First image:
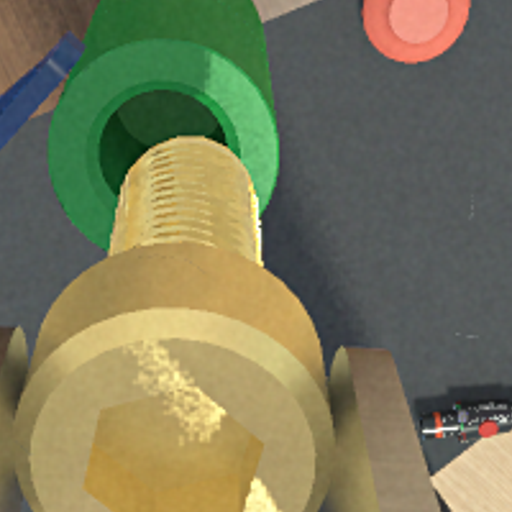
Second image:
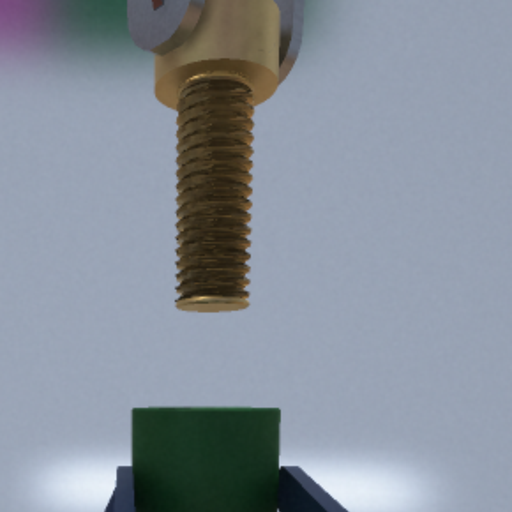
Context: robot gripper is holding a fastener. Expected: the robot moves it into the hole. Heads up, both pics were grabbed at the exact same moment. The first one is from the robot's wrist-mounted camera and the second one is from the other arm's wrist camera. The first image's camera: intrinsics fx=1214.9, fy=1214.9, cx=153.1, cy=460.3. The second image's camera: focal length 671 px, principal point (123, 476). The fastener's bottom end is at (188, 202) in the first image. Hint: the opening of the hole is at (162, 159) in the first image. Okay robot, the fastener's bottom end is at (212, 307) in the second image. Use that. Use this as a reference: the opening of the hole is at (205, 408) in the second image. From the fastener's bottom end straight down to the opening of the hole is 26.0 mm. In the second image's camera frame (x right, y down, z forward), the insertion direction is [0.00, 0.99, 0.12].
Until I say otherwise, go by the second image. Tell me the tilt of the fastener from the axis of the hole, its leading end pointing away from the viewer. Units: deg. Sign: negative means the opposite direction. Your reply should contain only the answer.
0.0

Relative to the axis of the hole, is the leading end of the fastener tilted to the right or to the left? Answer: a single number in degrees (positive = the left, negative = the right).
0.0

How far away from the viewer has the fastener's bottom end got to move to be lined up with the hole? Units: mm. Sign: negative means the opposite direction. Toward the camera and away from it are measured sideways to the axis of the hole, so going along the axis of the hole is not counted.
-5

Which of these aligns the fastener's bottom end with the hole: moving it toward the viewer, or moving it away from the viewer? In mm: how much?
toward, 5 mm
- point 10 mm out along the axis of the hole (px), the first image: (160, 179)
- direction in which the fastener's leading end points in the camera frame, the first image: [0.05, -0.53, 0.85]
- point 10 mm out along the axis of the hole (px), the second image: (205, 369)
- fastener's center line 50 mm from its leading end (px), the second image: (215, 105)
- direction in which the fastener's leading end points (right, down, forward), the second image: [0.00, 0.99, 0.12]
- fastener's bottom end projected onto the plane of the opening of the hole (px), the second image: (210, 407)
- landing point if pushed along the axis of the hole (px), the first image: (192, 145)

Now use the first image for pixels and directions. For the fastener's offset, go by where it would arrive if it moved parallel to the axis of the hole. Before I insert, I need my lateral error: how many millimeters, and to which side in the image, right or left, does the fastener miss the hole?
5 mm, right
